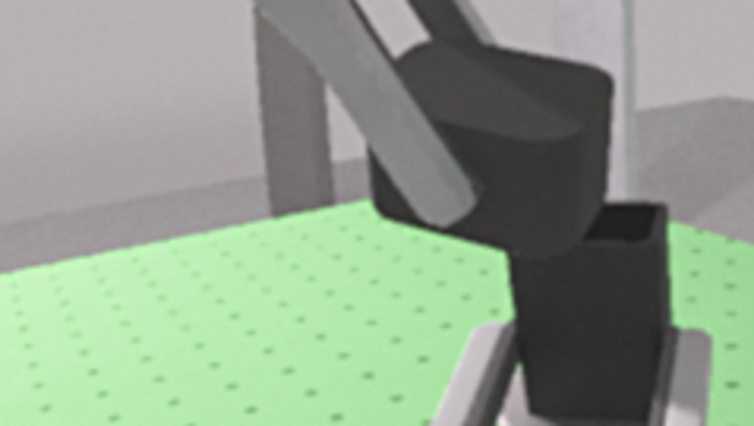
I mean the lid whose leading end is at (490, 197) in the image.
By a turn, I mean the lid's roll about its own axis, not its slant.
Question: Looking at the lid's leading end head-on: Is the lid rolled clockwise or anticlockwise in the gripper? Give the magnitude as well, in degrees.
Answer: Anticlockwise, 8 deg
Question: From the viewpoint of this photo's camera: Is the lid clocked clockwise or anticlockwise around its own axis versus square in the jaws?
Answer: Clockwise
